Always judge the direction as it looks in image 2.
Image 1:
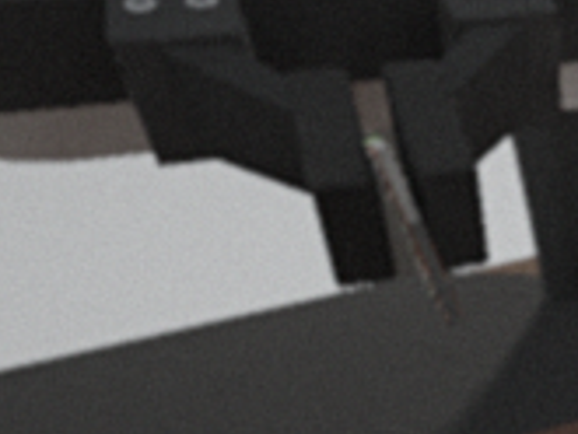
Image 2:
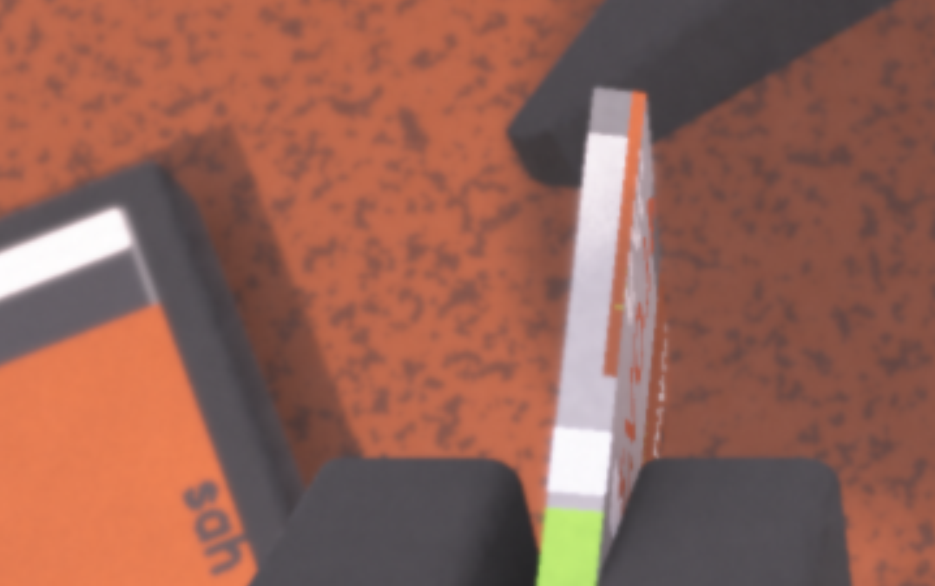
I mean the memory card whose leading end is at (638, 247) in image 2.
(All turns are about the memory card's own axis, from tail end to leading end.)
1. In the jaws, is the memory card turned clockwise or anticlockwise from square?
clockwise

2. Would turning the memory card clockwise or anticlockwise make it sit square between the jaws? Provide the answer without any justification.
anticlockwise

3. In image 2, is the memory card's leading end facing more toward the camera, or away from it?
away
